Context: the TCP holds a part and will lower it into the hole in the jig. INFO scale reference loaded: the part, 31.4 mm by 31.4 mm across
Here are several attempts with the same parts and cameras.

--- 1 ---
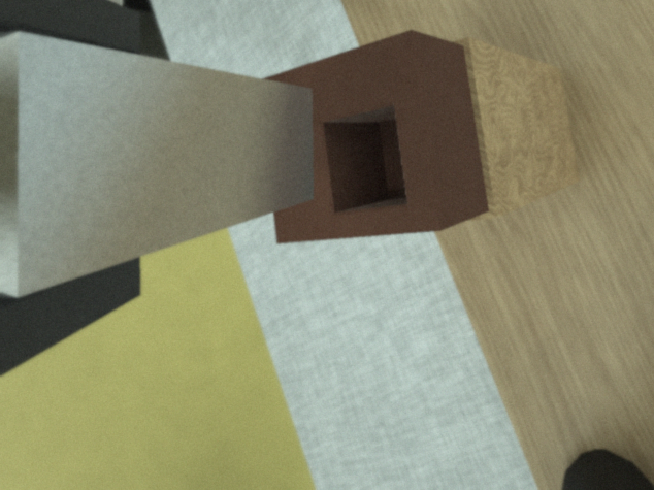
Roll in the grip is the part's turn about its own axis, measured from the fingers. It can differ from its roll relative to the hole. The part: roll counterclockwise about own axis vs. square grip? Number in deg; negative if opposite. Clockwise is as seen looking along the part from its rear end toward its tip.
0

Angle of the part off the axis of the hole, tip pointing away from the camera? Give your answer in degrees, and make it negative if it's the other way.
23

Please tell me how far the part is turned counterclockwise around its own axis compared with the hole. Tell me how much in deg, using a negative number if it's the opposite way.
-8
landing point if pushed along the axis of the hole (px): (357, 139)

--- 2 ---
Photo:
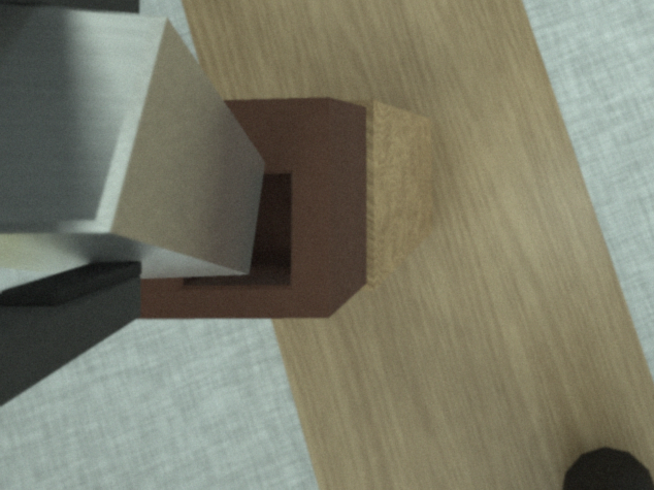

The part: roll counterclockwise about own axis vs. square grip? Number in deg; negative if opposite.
-4

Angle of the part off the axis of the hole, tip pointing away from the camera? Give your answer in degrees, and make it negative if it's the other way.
23

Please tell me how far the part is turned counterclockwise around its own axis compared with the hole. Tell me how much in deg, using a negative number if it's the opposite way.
0
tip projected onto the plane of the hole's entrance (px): (236, 208)

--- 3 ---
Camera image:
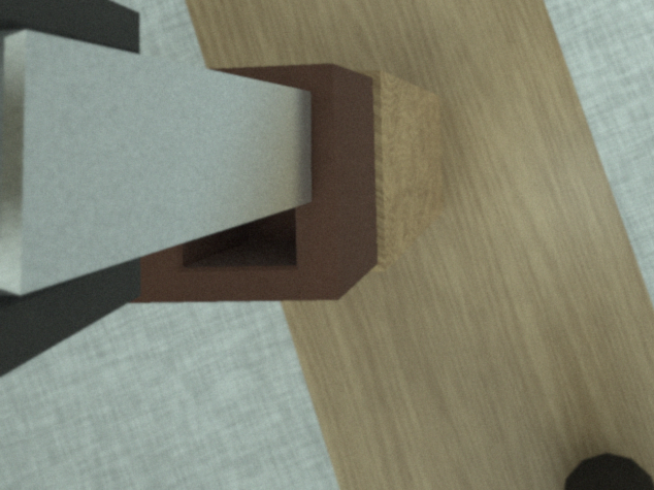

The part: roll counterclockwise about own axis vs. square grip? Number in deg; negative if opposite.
0

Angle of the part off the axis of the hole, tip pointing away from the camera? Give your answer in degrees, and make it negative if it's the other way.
1

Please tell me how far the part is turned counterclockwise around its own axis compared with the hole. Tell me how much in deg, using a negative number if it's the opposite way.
-1
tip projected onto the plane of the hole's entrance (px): (264, 147)

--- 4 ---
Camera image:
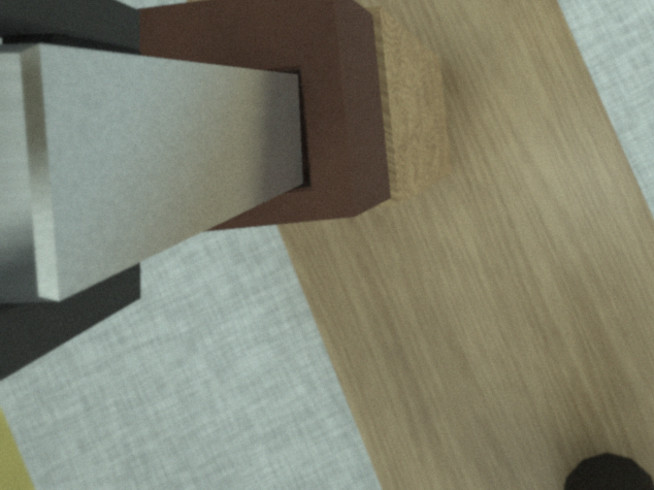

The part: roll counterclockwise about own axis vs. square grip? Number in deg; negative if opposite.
0

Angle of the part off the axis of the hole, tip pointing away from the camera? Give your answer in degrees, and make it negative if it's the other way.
5

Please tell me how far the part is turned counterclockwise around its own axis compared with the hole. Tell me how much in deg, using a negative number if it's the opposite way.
-5
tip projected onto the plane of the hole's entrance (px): (252, 130)

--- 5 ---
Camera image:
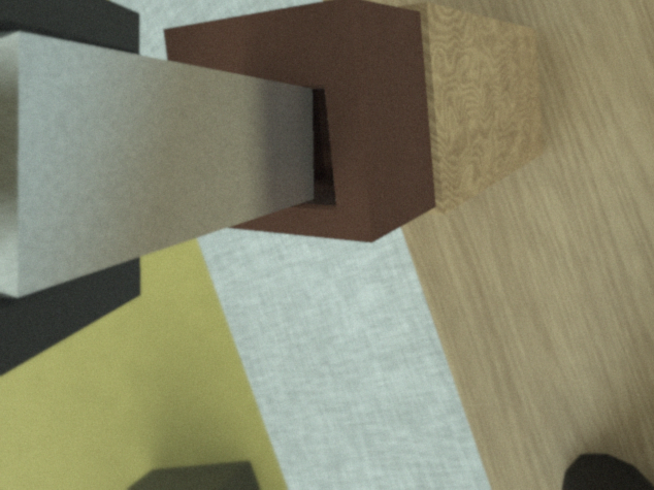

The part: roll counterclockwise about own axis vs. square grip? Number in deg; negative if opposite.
0

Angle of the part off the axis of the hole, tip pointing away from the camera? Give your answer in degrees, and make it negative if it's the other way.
21

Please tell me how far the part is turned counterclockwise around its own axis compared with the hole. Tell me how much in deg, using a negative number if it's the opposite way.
-1
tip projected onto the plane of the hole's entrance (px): (283, 140)
